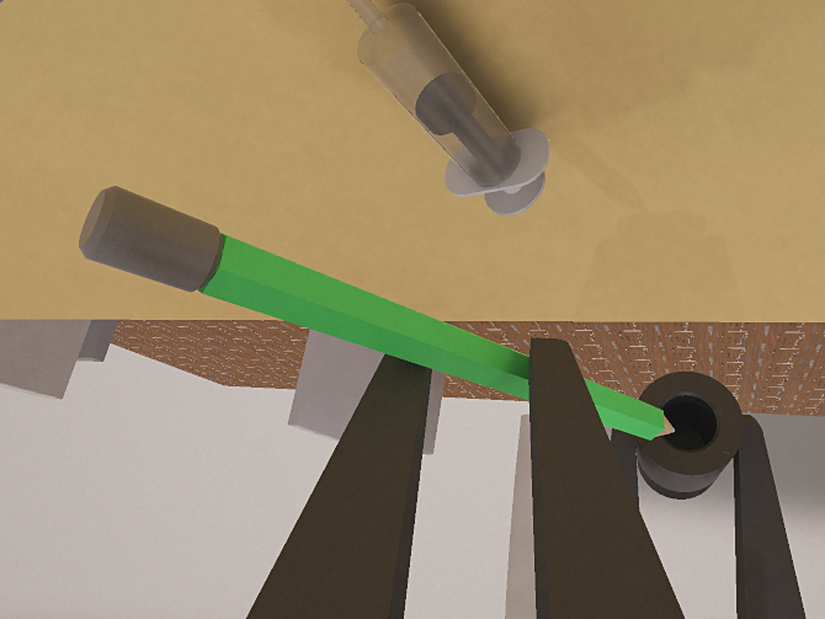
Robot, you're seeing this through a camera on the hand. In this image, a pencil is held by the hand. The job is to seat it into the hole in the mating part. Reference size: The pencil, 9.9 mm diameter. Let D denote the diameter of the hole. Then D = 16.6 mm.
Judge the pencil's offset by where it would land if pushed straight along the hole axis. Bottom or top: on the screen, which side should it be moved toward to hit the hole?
top

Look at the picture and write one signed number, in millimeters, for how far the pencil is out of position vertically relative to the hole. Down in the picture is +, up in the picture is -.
+4 mm

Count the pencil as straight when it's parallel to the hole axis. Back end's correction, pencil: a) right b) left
a

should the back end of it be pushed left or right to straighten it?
right

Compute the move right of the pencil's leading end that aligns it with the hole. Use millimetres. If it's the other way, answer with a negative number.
5

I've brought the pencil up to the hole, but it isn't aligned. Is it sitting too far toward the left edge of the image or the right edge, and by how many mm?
The left edge, 5 mm

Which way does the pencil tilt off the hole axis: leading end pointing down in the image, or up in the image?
down

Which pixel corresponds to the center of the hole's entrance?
(687, 421)

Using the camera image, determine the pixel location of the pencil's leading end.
(673, 430)

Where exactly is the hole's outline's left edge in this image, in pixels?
(658, 423)

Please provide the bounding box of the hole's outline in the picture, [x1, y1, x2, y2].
[658, 394, 717, 449]

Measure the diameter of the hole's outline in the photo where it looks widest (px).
59 px

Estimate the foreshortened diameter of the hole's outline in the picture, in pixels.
54 px

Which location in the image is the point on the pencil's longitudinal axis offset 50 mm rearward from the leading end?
(567, 391)

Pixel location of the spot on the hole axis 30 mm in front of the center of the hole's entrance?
(694, 396)

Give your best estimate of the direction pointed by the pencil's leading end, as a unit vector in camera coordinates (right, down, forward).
[0.69, 0.30, 0.66]

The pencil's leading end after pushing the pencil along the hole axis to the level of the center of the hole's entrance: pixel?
(671, 437)
